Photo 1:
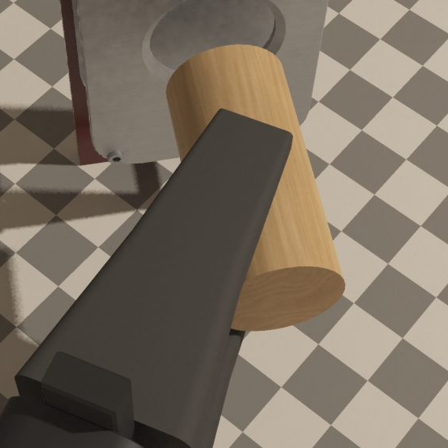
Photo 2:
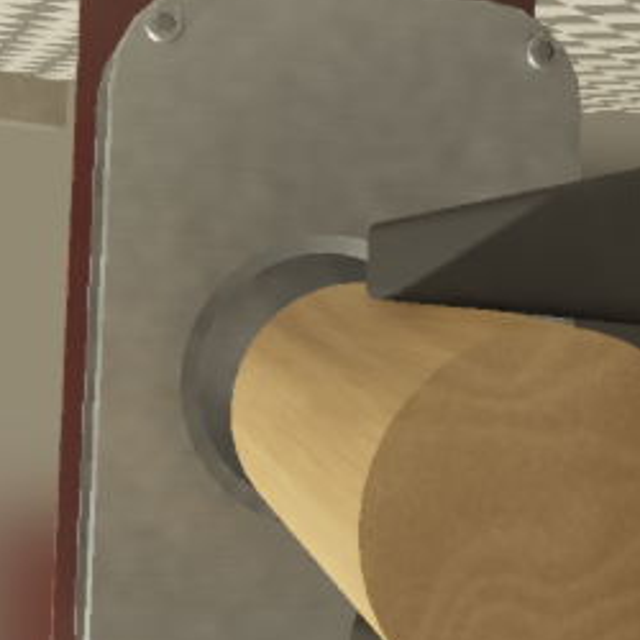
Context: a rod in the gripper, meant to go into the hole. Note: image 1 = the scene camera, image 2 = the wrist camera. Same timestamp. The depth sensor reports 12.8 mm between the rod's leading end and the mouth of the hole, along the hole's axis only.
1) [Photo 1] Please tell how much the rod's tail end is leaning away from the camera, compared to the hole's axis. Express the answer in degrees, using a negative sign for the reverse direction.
0

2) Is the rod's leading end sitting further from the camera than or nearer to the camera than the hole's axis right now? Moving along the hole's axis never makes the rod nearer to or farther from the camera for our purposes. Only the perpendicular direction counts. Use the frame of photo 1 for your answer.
Nearer
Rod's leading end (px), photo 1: (224, 84)
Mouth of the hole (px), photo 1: (214, 42)
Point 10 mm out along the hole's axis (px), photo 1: (223, 77)
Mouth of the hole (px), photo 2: (327, 381)
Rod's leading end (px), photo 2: (356, 409)
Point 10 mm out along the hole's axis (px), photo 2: (348, 393)
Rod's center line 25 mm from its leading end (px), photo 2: (427, 451)
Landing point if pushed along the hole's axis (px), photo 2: (329, 392)
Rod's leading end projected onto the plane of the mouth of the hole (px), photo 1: (213, 38)
